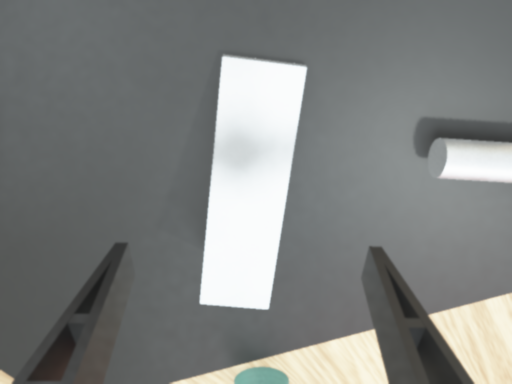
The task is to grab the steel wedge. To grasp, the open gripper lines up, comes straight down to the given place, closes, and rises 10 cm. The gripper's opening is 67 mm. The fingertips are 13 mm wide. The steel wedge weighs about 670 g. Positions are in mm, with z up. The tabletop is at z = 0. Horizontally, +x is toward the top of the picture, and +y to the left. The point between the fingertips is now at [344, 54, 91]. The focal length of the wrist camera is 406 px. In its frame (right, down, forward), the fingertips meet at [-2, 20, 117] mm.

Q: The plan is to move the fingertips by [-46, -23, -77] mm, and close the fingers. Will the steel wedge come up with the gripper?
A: No.

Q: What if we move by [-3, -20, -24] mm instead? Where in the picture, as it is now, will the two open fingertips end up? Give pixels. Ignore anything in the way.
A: [210, 214] and [407, 217]

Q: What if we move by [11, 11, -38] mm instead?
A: [120, 156] and [313, 159]

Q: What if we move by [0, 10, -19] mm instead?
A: [114, 215] and [320, 219]

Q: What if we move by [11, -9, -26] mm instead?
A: [173, 176] and [381, 179]

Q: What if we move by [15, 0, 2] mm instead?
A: [119, 224] and [375, 228]

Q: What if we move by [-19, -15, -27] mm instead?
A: [200, 243] and [381, 246]

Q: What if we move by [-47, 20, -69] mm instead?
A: [142, 225] and [278, 227]

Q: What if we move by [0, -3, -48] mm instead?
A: [171, 168] and [346, 171]
